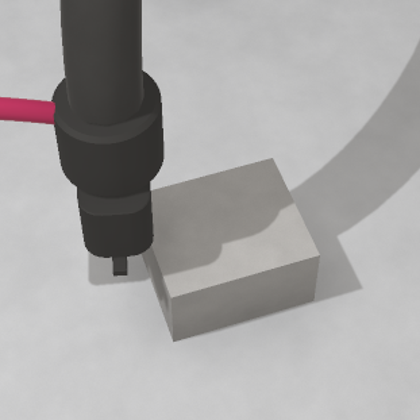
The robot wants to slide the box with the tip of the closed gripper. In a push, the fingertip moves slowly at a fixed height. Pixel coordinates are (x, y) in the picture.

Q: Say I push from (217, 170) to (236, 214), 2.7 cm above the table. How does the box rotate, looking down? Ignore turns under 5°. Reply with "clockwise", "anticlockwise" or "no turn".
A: clockwise
